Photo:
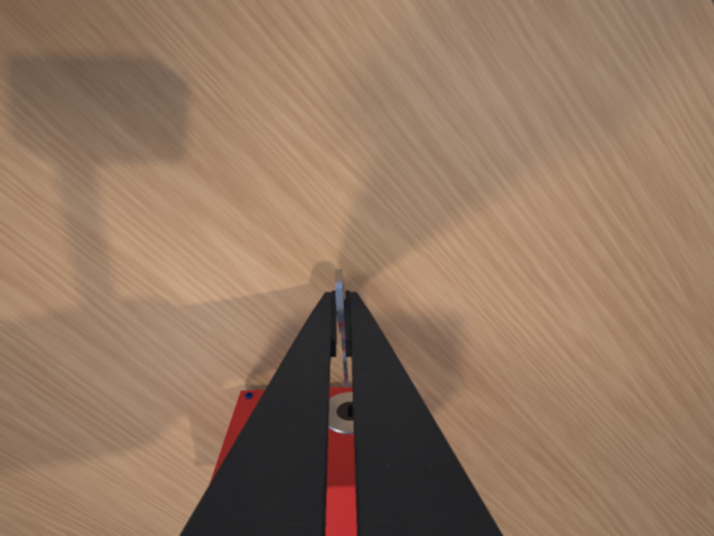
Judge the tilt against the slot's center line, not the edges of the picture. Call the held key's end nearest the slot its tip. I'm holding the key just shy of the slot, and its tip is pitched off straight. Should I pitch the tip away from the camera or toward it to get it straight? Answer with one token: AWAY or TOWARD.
AWAY
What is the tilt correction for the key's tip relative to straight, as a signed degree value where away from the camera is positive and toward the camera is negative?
+8°
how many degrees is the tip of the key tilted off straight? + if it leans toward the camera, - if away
+8°
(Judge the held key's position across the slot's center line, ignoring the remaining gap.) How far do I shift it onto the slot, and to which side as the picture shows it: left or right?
1 mm to the right
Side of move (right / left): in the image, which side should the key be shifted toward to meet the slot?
Right
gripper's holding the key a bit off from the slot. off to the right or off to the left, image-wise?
to the left
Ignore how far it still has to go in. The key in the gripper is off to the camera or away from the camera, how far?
Away from the camera, 1 mm.
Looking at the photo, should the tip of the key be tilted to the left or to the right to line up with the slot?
To the left.
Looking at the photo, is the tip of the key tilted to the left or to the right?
To the right.
